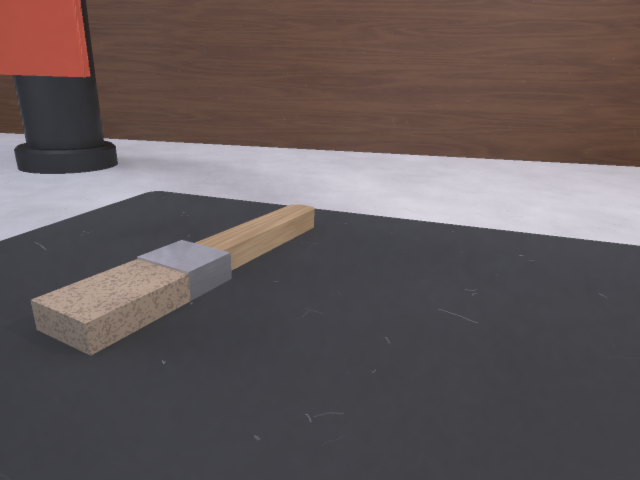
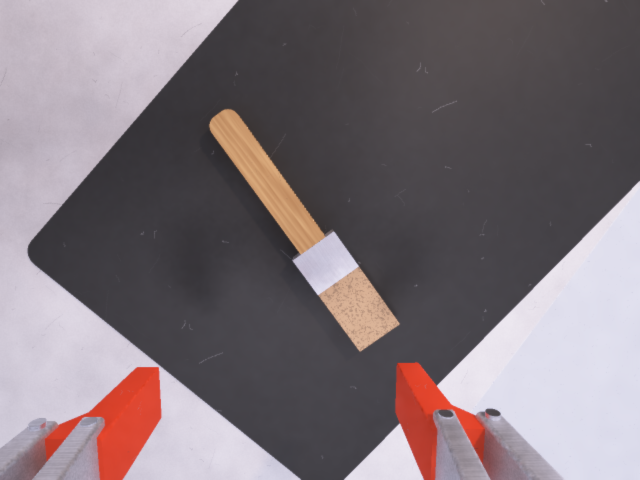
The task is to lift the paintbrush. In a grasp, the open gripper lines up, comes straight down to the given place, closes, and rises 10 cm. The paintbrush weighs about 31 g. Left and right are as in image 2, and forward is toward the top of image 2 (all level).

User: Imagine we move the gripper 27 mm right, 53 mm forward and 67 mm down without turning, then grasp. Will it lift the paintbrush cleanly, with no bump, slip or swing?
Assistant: No.

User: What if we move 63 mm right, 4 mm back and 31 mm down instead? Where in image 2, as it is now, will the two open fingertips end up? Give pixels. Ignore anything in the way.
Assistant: [310, 366] and [502, 362]

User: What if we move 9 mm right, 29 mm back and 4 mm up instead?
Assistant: [182, 462] and [417, 456]

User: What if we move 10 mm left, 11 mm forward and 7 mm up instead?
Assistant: [125, 377] and [375, 373]

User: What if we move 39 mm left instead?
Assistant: [64, 395] and [304, 390]

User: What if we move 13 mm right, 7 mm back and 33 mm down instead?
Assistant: [210, 371] and [405, 368]

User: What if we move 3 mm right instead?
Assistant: [167, 392] and [403, 388]

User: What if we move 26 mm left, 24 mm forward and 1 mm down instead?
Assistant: [93, 336] and [335, 333]
